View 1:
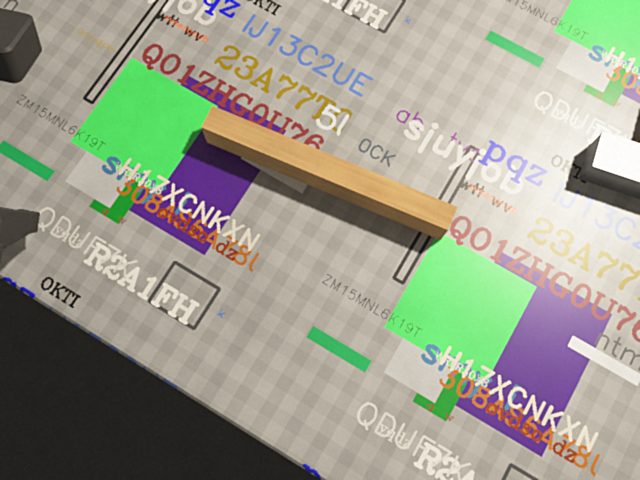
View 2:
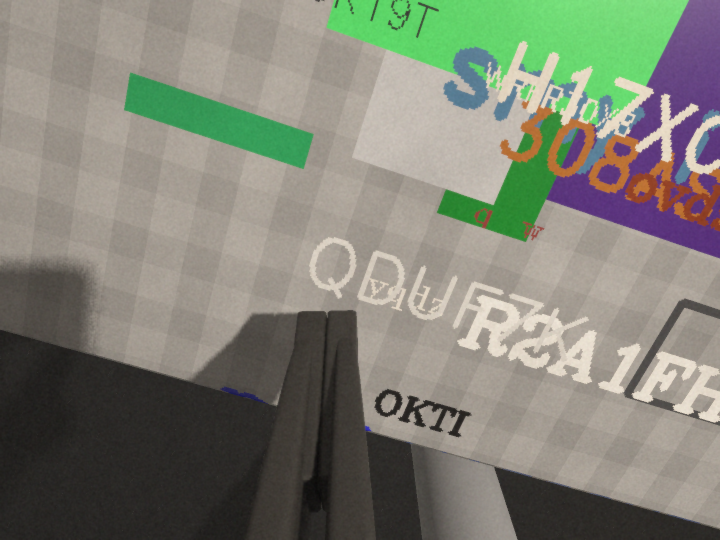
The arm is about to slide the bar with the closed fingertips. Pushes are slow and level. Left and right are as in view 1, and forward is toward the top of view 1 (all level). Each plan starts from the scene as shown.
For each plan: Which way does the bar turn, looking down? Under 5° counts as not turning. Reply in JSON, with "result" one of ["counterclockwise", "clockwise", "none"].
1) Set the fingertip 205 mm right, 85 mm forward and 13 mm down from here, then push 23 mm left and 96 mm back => {"result": "counterclockwise"}
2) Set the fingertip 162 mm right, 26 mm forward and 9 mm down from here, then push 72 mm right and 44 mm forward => {"result": "clockwise"}
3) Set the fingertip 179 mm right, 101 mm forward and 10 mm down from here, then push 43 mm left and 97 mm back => {"result": "counterclockwise"}
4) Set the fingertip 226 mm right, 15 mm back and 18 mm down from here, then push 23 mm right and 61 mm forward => {"result": "counterclockwise"}
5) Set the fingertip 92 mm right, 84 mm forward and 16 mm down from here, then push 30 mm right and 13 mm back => {"result": "none"}
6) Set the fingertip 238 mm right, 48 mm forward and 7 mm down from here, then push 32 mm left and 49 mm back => {"result": "clockwise"}
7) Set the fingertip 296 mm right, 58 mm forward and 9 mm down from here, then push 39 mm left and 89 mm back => {"result": "clockwise"}
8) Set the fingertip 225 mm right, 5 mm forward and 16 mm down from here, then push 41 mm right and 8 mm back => {"result": "none"}
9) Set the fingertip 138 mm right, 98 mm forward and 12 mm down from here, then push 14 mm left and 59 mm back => {"result": "counterclockwise"}
